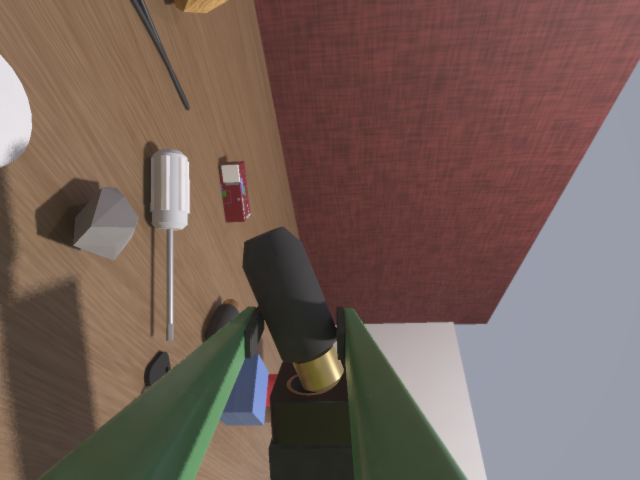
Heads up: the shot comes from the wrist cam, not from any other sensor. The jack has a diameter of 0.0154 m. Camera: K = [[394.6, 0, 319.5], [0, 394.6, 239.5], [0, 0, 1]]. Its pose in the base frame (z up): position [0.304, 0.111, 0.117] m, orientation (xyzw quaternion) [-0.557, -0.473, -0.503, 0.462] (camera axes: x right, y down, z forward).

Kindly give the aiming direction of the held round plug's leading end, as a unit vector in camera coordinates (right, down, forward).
[0.37, 0.92, 0.12]

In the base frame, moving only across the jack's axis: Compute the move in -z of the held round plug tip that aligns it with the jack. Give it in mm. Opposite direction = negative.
6.1

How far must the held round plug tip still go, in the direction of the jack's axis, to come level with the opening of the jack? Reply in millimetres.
6.3 mm

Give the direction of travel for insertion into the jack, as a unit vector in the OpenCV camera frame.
[0.05, 0.99, 0.12]

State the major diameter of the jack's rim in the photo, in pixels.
42 px

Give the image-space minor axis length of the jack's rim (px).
20 px

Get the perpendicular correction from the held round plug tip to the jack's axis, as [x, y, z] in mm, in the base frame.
[0.0, 12.6, -6.1]

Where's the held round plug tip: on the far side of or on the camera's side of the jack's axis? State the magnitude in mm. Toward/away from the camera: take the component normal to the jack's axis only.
Camera's side, 13.1 mm

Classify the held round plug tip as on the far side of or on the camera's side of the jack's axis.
Camera's side

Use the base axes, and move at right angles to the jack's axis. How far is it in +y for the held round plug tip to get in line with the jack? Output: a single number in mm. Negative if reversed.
12.6

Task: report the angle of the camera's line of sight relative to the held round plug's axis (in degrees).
65°

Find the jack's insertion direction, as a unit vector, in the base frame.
[1.00, 0.00, 0.00]

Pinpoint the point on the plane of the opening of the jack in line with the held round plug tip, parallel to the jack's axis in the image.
(326, 400)

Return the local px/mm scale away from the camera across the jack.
1.3

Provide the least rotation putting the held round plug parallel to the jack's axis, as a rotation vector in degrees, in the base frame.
[0, 19, -1]

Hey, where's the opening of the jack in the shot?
(311, 382)

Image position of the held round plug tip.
(325, 382)

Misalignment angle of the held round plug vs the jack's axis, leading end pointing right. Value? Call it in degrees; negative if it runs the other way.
19
